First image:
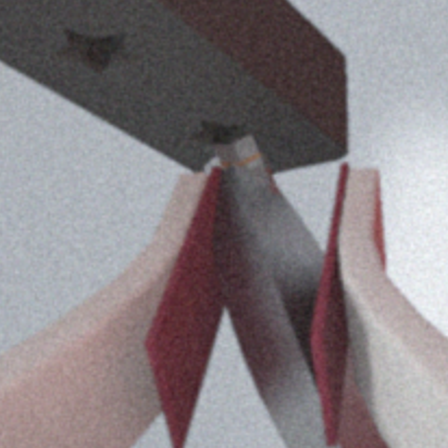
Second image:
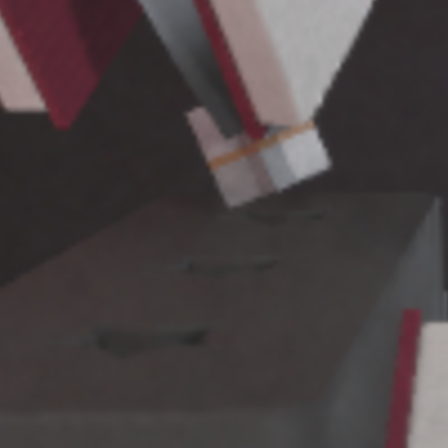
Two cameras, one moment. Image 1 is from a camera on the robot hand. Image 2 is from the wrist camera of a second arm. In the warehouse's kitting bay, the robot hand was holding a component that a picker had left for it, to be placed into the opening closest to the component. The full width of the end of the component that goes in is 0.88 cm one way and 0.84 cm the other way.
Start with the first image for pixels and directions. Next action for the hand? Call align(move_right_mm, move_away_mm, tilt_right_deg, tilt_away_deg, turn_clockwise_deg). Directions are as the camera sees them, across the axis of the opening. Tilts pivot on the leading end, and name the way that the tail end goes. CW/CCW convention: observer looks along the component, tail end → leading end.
align(-1.2, -1.4, -18, 12, 4)
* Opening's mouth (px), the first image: (225,135)
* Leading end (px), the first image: (233,153)
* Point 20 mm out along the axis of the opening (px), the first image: (222,270)
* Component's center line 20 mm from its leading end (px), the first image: (278,270)
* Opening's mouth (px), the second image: (282,215)
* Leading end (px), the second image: (281,186)
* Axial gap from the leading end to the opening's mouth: 2.1 mm
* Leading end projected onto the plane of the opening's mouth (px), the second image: (282,213)
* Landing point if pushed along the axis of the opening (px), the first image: (233,140)
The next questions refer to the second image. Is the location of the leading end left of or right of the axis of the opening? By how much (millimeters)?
Right, 0.1 mm
